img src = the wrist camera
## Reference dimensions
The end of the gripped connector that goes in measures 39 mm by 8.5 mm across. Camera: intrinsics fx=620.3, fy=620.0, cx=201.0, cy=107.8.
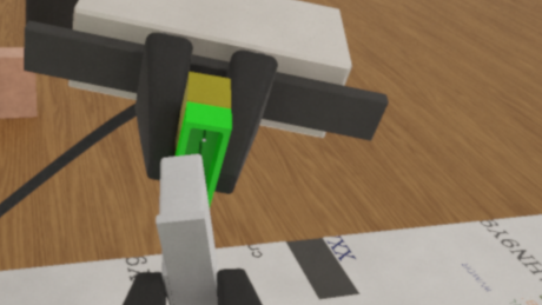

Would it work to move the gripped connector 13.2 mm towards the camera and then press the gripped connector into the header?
No. That move goes the wrong way. Swing the gripped connector's rear end 3 degrees left, pivoting on its leading end. Roll it 17 degrees clockwise, as seen from its rear end. Shift the gripped connector 13.2 mm away from the camera. Then push it straight in.
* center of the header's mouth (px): (193, 185)
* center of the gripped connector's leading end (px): (191, 220)
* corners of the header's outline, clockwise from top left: (190, 127), (224, 132), (196, 236), (166, 231)
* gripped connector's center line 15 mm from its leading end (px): (193, 273)
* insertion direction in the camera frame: [0.02, -0.59, 0.81]
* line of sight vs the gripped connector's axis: 46 degrees
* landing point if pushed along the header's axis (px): (195, 148)
